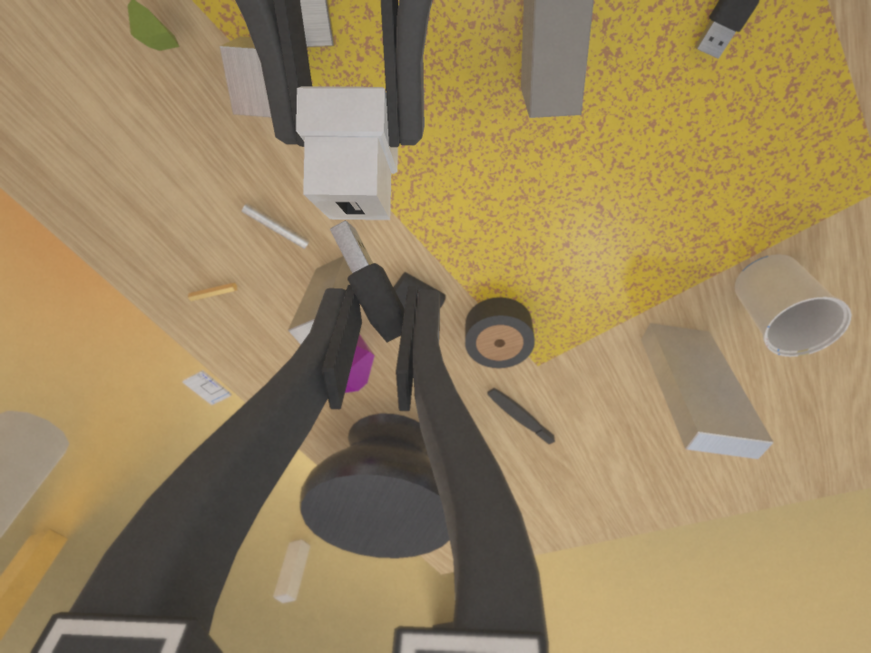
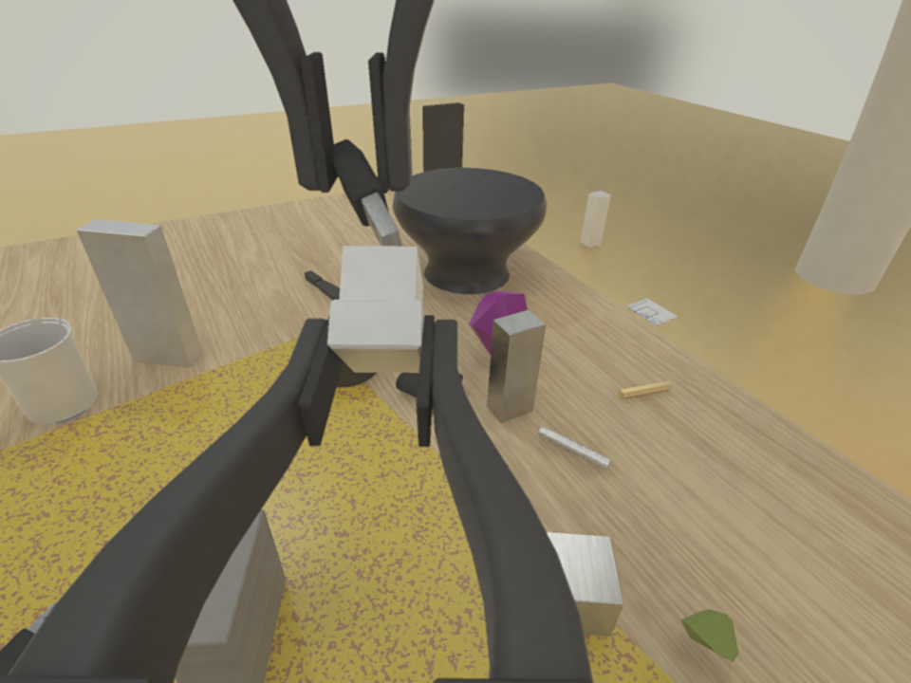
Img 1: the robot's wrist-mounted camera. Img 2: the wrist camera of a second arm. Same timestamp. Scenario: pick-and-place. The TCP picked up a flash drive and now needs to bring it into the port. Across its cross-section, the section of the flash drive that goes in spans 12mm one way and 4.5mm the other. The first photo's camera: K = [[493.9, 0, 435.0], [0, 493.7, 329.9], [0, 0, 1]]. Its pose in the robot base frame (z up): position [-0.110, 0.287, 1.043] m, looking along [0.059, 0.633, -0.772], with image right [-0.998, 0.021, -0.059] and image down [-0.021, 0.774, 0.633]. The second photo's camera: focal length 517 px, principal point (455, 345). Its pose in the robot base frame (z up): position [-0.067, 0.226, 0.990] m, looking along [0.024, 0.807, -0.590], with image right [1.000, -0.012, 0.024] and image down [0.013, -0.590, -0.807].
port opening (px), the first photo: (350, 208)
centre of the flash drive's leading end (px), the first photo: (342, 228)
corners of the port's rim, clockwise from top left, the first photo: (334, 201), (356, 201), (365, 214), (346, 214)
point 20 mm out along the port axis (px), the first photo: (349, 288)
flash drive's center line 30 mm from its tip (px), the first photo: (398, 336)
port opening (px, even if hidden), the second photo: (386, 267)
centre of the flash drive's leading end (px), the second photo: (393, 245)
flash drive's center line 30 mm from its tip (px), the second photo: (343, 155)
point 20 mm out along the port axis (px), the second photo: (389, 194)
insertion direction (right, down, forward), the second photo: [-0.01, 0.97, -0.24]
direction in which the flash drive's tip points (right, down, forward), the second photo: [0.47, 0.84, -0.26]
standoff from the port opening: 5.2 mm
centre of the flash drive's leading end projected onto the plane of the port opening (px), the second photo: (392, 265)
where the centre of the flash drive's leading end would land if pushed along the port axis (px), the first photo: (343, 207)
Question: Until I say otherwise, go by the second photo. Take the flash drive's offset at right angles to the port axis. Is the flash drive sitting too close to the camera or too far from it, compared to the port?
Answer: Too close
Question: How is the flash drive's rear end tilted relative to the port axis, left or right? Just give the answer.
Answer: left
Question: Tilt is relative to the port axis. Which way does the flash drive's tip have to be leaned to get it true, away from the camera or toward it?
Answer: Away
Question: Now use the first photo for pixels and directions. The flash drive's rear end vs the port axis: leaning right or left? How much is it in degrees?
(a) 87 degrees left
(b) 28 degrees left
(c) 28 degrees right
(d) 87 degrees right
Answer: c
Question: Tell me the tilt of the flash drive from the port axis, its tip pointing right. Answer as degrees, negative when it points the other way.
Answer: -28
